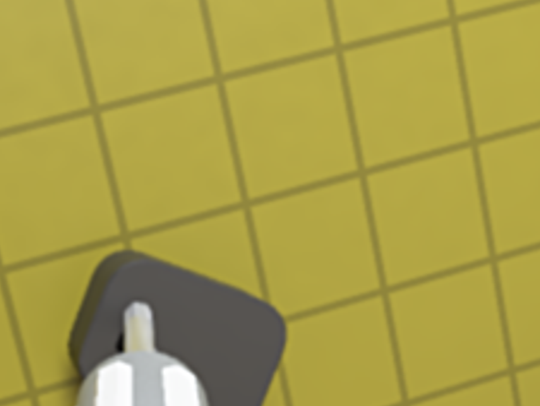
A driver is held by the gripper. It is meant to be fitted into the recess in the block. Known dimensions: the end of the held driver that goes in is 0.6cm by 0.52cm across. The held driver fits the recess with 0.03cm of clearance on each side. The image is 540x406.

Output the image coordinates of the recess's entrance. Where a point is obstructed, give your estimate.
[129, 344]
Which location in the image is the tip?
[138, 313]
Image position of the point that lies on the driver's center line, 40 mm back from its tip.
[140, 381]
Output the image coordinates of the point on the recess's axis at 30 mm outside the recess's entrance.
[161, 377]
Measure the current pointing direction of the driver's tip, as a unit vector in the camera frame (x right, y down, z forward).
[0.00, -0.28, 0.96]
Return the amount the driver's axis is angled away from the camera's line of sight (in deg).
18 degrees
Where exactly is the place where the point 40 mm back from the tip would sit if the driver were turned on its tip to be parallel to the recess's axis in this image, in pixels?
[185, 354]
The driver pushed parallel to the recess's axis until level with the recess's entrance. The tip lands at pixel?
[136, 312]
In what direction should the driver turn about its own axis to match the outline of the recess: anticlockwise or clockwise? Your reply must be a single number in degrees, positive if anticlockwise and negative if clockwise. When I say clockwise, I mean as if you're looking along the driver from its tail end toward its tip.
+19
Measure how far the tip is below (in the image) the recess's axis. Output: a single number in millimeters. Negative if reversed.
-7.4
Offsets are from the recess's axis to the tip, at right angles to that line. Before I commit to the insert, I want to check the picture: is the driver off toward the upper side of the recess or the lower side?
It's off toward the upper side in the picture.
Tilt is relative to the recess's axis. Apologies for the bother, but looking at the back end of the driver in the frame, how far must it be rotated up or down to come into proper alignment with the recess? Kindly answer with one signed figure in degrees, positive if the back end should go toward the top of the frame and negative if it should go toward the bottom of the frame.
+7°
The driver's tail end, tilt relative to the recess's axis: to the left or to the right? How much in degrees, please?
Left, 12 degrees
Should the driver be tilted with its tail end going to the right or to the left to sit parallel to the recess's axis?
Right
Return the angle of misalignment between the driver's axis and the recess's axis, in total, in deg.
14 degrees
